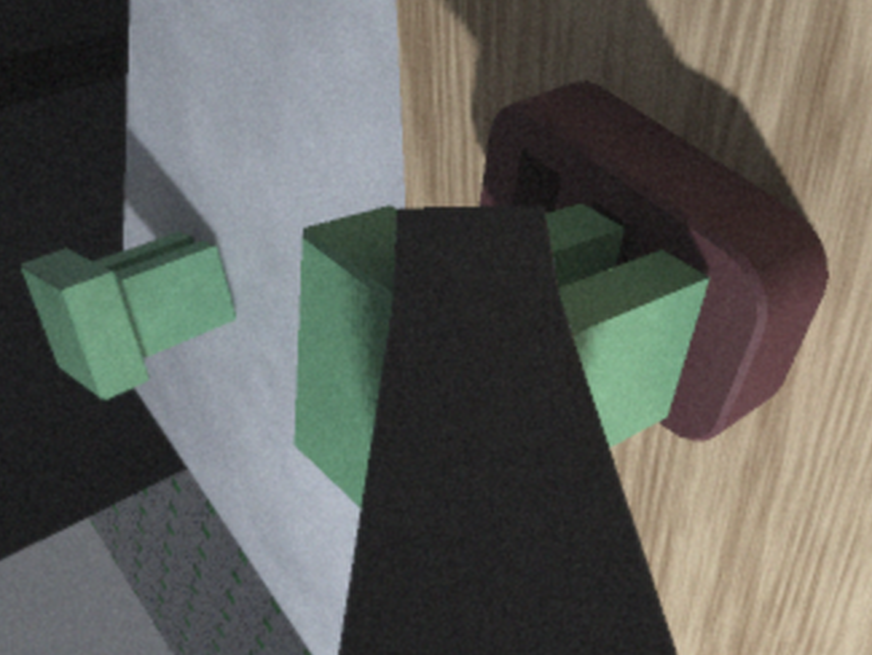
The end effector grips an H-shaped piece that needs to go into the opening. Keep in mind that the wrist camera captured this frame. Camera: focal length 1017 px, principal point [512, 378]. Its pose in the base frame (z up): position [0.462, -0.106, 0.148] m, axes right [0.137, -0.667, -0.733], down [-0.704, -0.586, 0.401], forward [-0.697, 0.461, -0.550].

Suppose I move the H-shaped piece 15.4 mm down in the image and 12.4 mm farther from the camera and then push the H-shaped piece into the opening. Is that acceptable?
No. That move goes the wrong way. Swing the H-shaped piece's rear end 4° down in the image and 5° farther from the camera, pivoting on its tip. Twist it 6° clockwise, as seen from its rear end. Shift the H-shaped piece 15.4 mm up in the image and 12.4 mm farther from the camera. Then guide it straight in.
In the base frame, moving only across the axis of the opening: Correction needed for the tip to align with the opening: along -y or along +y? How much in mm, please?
+y, 19.8 mm
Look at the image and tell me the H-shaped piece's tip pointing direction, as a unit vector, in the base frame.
[-0.12, -0.01, -0.99]
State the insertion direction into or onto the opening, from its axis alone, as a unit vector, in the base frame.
[0.00, 0.00, -1.00]
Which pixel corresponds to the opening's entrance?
[562, 252]
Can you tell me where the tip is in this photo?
[628, 309]
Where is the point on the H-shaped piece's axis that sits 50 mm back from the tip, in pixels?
[424, 393]
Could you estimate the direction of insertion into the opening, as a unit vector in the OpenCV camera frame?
[0.73, -0.40, 0.55]
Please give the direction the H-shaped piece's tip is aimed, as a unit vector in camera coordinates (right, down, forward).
[0.72, -0.31, 0.63]
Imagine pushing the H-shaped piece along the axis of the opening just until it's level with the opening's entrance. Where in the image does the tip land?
[635, 305]
